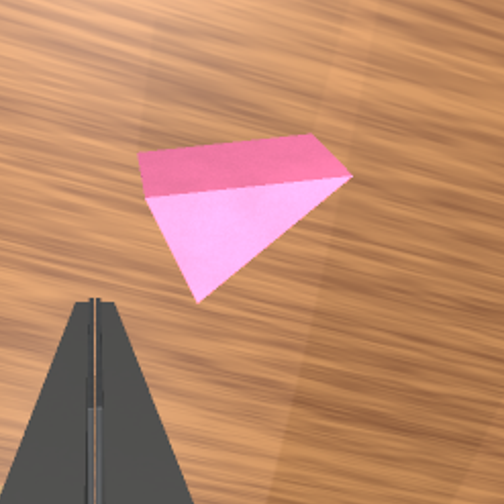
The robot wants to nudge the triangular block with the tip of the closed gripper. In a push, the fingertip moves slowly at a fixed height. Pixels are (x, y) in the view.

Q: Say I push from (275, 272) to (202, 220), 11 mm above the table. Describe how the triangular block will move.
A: It slides, and turns clockwise by about 35° (seen from above).
